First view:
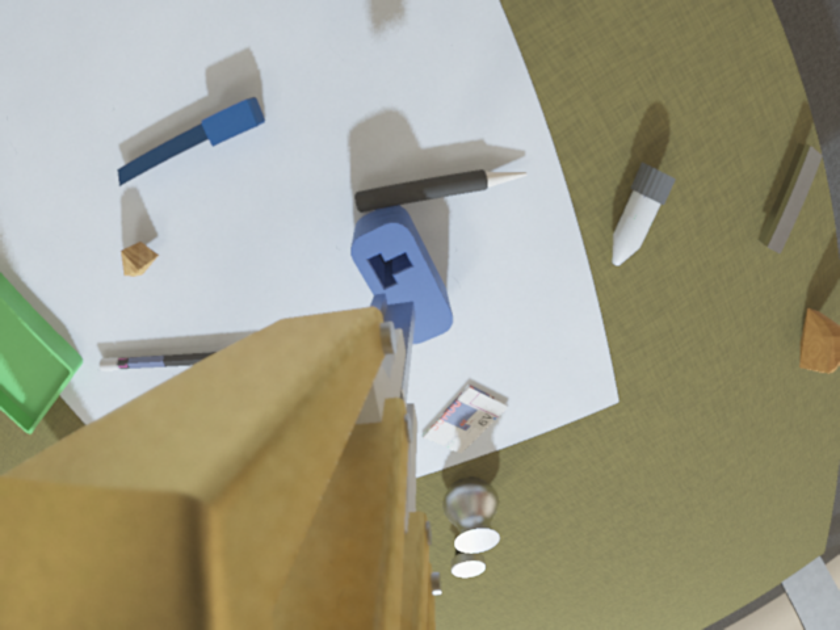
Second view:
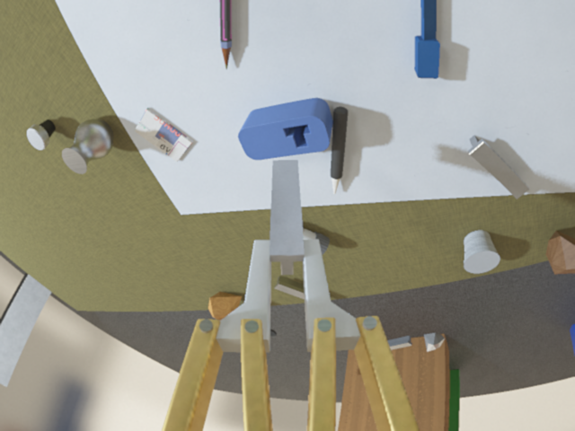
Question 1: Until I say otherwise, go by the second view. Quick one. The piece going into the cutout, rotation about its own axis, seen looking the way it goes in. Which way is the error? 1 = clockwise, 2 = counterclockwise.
1
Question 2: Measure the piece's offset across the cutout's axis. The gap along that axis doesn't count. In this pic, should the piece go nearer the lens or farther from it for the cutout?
Nearer
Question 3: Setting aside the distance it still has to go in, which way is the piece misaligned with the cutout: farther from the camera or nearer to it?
Farther
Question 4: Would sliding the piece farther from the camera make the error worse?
Yes
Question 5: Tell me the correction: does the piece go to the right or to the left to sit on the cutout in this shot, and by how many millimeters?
To the right, 2 millimeters
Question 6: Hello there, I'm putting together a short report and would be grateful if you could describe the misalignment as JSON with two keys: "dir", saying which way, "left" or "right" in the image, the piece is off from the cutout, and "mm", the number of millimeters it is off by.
{"dir": "left", "mm": 2}
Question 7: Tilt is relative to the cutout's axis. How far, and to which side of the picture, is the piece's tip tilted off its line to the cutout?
11° to the left
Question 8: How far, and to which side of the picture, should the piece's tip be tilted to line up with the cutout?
11° to the right
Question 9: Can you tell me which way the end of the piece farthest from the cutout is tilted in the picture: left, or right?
Right
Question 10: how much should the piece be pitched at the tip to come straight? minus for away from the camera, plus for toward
+6°
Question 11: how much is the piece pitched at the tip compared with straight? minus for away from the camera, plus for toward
-6°
